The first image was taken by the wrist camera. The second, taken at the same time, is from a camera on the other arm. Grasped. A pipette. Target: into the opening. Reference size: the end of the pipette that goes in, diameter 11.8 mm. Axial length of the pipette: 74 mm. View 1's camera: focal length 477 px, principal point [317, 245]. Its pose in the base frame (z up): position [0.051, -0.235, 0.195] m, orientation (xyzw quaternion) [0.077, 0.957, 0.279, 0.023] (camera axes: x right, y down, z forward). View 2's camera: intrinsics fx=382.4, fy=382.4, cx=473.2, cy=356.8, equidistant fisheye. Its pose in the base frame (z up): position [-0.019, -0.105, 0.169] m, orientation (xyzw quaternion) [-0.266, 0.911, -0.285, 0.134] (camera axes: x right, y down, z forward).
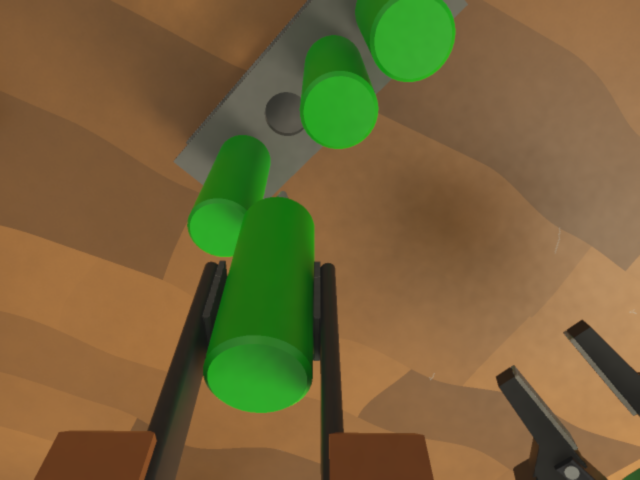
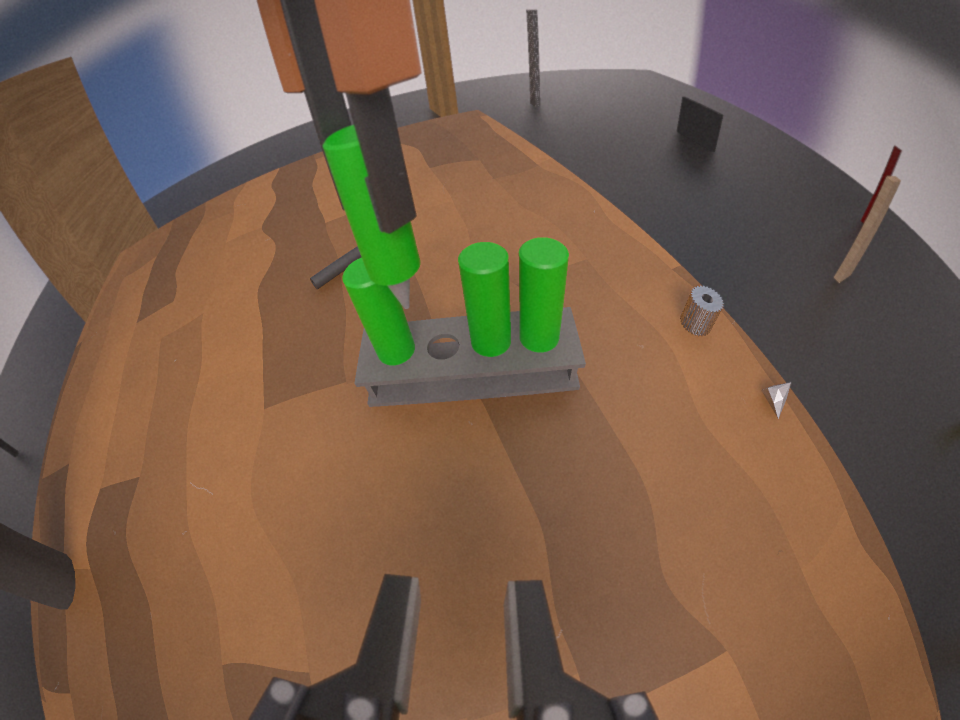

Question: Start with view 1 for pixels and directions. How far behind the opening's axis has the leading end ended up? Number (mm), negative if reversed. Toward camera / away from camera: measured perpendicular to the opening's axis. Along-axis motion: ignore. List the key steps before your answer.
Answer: View 1: leading end at [283, 194], opening at [286, 114]
View 2: leading end at [406, 306], opening at [443, 346]
Let g be the gap along the axis, d the offset away from view 1's camera, and s the offset to the right in view 1
s ≈ 2.9 mm
In view 1 it looks 23.5 mm out along the axis: 0.3 g + 0.95 d - 0.03 s = 23.5
In view 2 it looks 19.1 mm out along the axis: 0.63 g - 0.29 d - 0.72 s = 19.1
Solving: g = 39.3 mm, d = 12.4 mm
Final answer: 12.4
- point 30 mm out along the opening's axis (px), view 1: [281, 144]
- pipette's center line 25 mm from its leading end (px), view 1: [277, 236]
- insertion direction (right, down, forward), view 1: [0.00, -0.54, 0.84]
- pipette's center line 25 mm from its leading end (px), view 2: [391, 258]
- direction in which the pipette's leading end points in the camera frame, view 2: [0.09, 0.59, 0.80]
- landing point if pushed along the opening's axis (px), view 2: [425, 363]
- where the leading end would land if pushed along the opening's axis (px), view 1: [289, 148]
